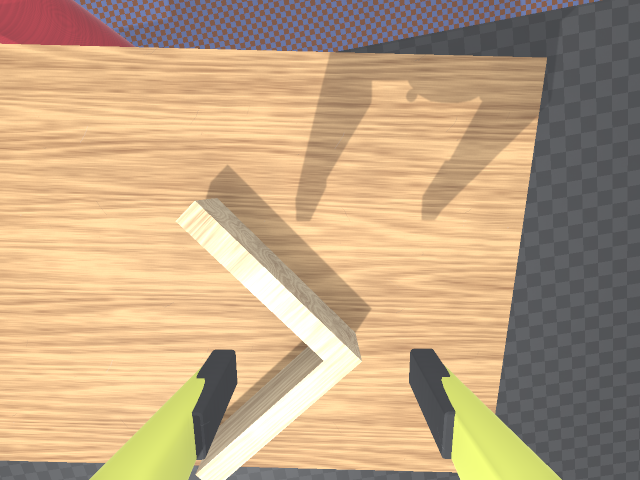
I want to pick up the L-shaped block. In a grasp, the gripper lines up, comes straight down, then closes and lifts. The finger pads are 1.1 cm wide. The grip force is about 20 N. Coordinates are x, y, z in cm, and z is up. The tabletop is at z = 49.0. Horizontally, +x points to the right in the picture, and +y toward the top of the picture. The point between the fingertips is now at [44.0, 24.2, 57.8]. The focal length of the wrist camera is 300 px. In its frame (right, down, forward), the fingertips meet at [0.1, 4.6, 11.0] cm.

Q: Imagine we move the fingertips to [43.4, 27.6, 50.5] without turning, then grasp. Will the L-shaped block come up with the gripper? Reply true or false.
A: false
